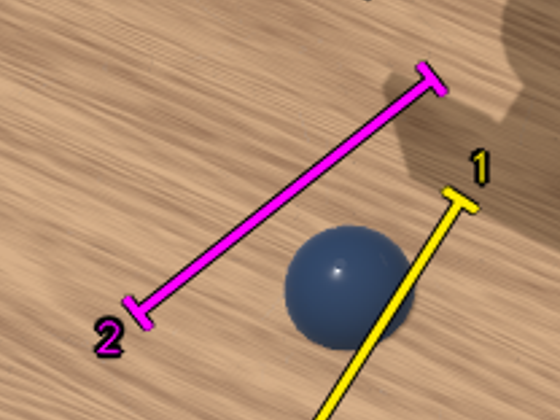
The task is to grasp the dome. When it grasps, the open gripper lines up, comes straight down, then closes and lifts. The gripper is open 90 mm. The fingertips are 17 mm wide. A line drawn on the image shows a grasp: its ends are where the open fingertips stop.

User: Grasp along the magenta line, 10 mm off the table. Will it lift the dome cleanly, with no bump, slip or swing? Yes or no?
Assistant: No
